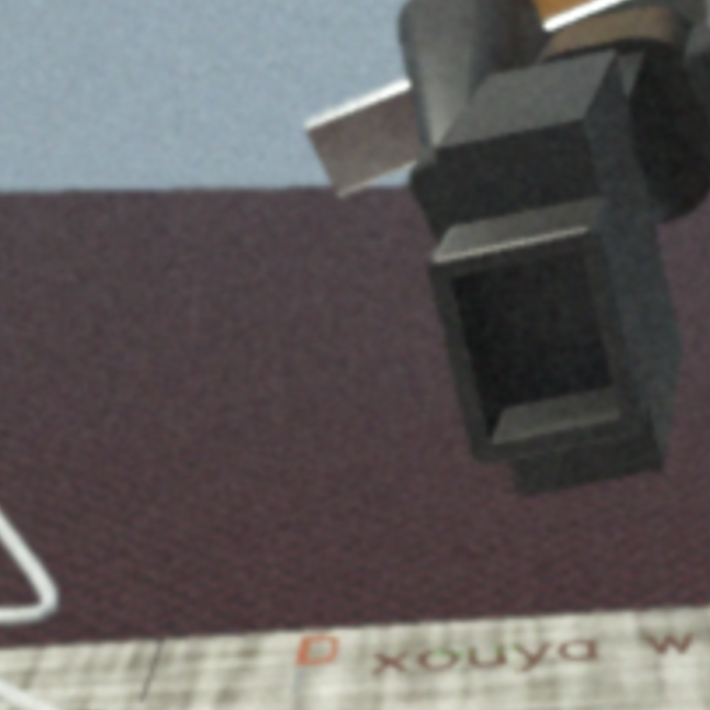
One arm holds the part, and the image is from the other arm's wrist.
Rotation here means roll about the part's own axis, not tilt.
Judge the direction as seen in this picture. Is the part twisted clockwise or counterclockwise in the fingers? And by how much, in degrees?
11° clockwise
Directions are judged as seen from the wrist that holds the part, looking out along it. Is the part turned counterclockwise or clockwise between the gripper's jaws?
counterclockwise
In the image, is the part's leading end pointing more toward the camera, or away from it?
toward
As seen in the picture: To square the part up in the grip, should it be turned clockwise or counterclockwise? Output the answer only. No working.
counterclockwise
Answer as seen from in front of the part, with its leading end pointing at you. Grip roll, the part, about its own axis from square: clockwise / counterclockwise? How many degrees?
11° clockwise
